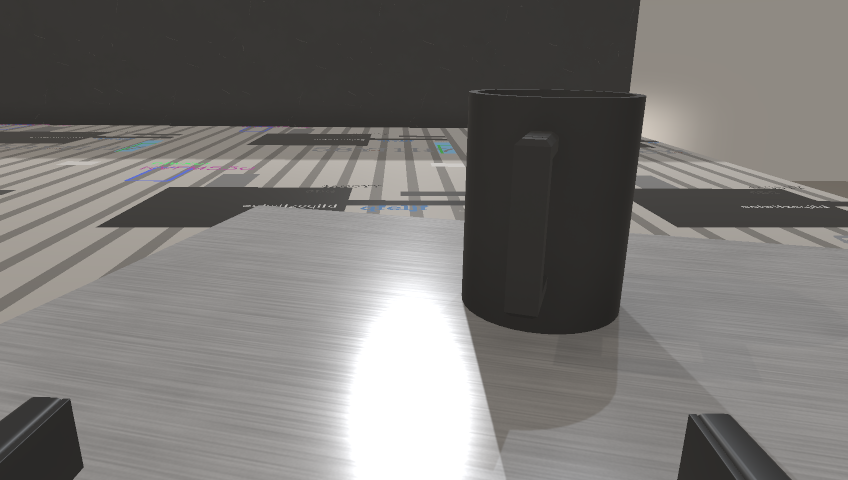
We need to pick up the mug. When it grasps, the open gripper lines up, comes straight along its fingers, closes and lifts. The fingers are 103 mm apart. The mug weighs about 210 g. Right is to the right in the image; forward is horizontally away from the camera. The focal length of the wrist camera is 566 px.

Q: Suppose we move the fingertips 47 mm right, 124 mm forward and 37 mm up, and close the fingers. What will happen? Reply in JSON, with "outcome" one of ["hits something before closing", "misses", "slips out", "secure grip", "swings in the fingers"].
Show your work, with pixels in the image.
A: Open fingertips: (390, 133) and (676, 138)
Their height above the table: 80 mm
Way in: clear.
The fingers overlap it by 23 mm from their tips.
Width at the pads: 17 mm
Once gripped, the pads press on it head-on.
Weight: about 210 g
Center of mass: (543, 218)
The pads can hold that.
Answer: {"outcome": "secure grip"}
